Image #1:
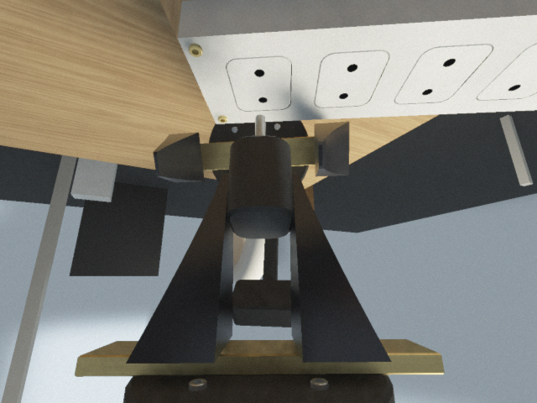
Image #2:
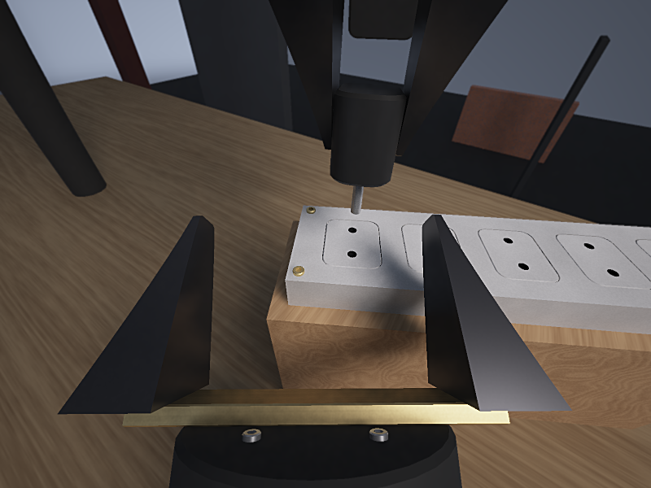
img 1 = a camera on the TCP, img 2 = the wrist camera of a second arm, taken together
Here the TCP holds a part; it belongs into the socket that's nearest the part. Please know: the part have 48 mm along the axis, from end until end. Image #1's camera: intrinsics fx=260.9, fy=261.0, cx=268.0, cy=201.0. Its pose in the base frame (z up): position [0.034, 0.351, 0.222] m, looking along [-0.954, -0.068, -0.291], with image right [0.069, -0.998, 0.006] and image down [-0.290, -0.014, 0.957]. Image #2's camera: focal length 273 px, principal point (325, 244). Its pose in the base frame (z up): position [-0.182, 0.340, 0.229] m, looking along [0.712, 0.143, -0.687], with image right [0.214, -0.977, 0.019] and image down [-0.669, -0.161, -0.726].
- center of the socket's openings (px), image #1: (261, 87)
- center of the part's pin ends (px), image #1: (260, 131)
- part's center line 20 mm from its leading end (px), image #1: (260, 167)
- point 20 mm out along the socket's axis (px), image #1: (261, 122)
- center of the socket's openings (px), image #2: (352, 241)
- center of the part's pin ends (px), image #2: (356, 203)
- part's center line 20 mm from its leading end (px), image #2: (361, 161)
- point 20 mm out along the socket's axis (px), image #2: (355, 211)
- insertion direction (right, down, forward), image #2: [-0.02, 0.73, 0.69]
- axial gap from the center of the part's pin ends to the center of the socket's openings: 2.49 cm
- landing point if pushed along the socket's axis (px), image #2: (351, 241)
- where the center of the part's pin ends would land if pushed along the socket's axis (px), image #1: (261, 87)

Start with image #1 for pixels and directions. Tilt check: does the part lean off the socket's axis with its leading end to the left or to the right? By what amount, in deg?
0 deg

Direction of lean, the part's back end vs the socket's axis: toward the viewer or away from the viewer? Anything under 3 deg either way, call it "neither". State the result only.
toward

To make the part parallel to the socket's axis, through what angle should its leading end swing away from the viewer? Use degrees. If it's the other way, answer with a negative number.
-8

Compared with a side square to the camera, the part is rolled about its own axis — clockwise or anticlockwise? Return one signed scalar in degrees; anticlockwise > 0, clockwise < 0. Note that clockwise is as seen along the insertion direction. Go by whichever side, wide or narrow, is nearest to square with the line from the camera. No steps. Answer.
+1
